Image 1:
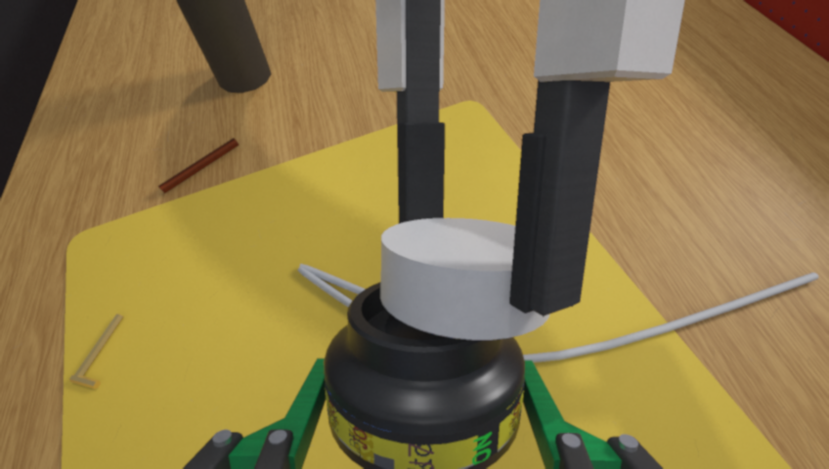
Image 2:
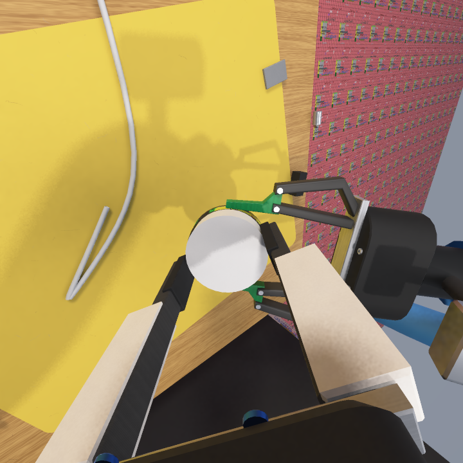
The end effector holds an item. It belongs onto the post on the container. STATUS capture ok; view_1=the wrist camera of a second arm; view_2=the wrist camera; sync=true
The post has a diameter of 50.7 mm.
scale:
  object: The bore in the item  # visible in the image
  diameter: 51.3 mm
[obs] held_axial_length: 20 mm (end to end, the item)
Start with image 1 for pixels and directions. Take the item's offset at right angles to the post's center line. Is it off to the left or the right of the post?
right
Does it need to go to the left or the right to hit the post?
left
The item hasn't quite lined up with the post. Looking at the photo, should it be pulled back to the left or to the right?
It should be pulled back to the left.
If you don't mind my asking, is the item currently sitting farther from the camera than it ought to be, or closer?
farther
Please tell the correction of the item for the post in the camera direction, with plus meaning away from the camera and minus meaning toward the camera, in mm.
-1.2 mm
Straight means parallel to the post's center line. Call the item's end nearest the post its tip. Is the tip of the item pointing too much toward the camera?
Yes
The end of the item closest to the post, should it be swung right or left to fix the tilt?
It should be swung right.
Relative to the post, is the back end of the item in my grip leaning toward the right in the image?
Yes
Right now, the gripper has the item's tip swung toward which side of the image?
Left
